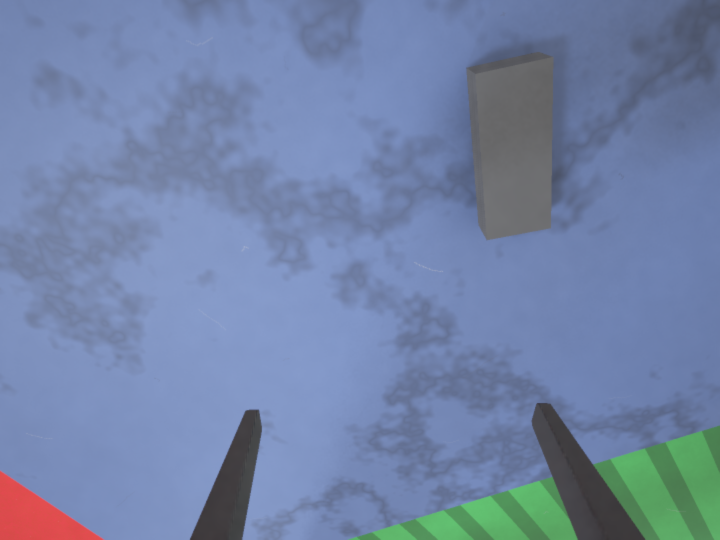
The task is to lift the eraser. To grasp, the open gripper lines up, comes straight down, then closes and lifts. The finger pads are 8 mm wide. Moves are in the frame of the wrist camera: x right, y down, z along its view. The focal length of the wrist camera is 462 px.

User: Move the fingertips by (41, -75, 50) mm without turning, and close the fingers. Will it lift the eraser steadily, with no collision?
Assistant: Yes

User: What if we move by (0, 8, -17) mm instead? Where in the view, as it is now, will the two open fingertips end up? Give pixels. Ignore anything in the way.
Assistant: (240, 491) and (566, 482)

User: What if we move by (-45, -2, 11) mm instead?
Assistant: (92, 398) and (342, 392)
